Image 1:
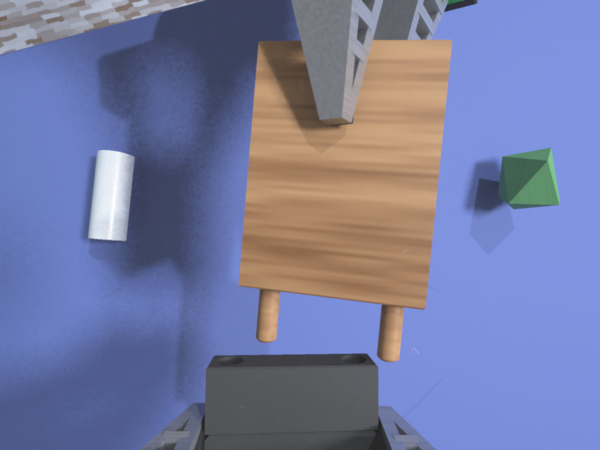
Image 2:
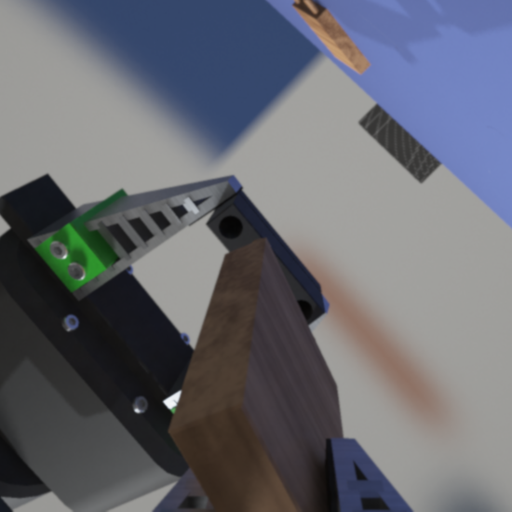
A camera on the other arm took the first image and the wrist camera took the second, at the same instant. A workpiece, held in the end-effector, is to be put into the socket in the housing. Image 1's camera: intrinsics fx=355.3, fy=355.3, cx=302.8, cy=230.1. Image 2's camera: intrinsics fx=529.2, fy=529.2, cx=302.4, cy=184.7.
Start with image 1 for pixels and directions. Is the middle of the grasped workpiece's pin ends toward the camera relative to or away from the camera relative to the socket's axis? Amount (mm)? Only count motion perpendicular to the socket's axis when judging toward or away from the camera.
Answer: away, 0.6 mm
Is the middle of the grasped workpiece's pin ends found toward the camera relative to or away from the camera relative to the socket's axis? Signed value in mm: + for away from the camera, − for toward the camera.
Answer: 0.6
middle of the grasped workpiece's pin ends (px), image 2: (284, 295)
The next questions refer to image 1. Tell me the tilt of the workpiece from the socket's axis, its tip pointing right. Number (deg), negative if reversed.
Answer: -5
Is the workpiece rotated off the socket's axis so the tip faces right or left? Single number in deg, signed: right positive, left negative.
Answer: -5
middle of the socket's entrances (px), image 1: (292, 360)
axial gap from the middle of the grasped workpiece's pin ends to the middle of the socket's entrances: 2.5 mm
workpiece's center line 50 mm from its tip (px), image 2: (279, 426)
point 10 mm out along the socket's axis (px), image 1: (293, 318)
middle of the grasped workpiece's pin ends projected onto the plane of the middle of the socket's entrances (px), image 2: (284, 291)
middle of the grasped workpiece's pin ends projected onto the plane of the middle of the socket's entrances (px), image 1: (324, 359)
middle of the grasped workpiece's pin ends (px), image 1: (324, 349)
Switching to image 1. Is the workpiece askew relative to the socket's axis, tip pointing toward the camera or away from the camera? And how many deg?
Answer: away, 4°
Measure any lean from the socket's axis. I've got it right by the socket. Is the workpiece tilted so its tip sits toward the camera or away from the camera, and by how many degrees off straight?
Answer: Tip away from the camera, 4°
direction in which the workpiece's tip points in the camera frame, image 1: [-0.09, 1.00, 0.03]
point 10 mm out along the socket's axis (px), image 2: (265, 282)
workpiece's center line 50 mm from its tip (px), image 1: (343, 144)
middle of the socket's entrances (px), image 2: (266, 269)
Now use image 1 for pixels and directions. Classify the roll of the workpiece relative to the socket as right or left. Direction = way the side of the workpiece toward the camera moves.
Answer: left
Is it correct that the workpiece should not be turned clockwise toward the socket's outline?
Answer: Yes
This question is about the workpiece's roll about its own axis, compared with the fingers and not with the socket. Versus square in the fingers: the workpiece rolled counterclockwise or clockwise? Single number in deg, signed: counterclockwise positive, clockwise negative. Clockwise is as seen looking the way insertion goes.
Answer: 25
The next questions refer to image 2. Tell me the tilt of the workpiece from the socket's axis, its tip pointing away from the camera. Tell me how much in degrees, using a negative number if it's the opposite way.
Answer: -6
